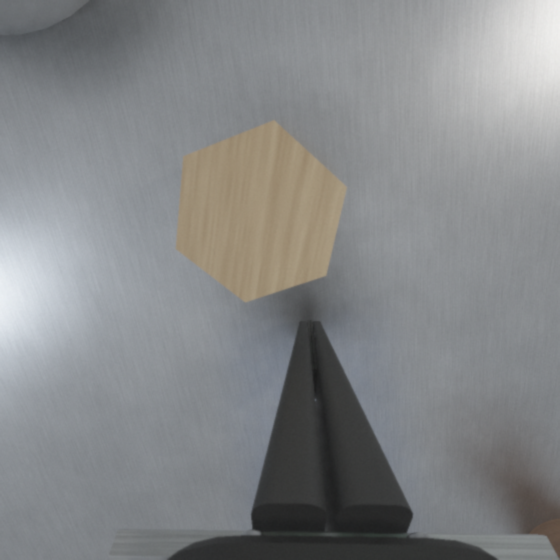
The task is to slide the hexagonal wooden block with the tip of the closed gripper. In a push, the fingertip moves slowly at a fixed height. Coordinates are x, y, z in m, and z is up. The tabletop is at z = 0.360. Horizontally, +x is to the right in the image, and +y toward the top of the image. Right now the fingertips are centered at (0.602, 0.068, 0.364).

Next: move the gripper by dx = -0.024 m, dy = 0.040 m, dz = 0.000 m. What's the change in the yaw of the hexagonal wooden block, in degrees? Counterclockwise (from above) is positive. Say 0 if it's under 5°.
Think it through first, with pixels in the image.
The push goes from (309, 332) to (252, 242).
In the image, it goes mostly up.
The center of mass is at (261, 213). Projected to the push's height, it's at (262, 209).
The push's line passes left of the center of mass.
Pushing up, left of the center of mass, turns it clockwise.
Answer: -21
